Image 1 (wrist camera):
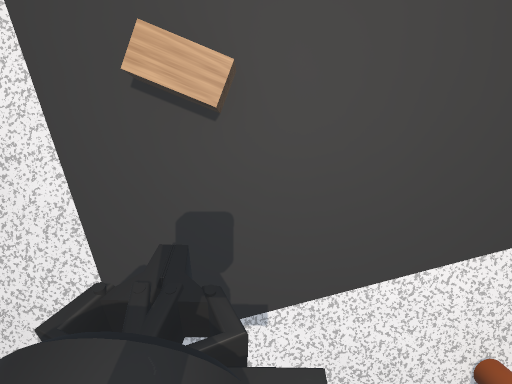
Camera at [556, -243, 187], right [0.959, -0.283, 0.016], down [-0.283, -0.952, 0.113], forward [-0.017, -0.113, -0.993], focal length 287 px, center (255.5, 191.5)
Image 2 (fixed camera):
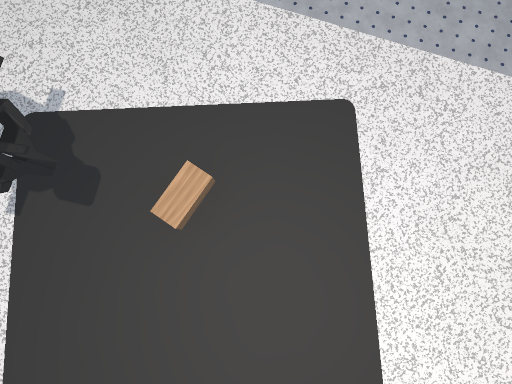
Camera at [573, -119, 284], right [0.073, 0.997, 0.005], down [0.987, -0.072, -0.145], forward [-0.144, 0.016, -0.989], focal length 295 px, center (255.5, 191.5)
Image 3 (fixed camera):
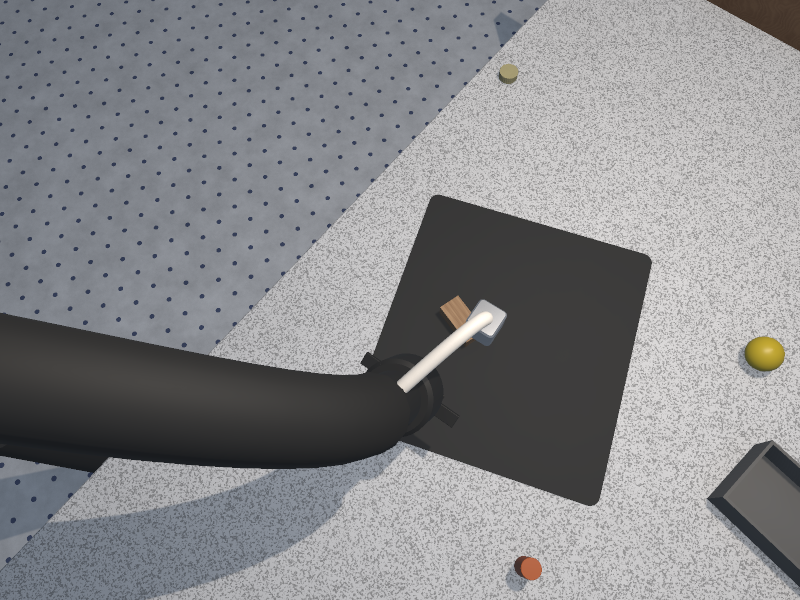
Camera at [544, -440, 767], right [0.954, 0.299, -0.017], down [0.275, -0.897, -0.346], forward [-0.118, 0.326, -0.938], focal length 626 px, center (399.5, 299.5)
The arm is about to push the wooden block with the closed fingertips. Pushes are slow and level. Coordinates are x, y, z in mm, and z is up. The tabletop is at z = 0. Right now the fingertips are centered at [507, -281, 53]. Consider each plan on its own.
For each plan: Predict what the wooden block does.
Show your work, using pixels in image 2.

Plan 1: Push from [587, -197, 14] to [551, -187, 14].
Center of mass: [184, 195]
Path: [168, 256] to [178, 215]
The line of the push goes through the center of mass.
That leaves almost no lever to turn it.
Answer: It slides along with almost no turn.

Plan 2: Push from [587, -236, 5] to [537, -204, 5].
Center of mass: [184, 195]
Path: [129, 259] to [163, 203]
Looking along the push, its line passes 16 mm left of the center of mass.
Pushing on the left turns it clockwise.
Answer: It slides, and turns clockwise by about 15° (seen from above).

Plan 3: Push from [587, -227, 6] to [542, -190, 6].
Center of mass: [184, 195]
Path: [139, 258] to [177, 207]
The line of the push goes through the center of mass.
That leaves almost no lever to turn it.
Answer: It slides along with almost no turn.
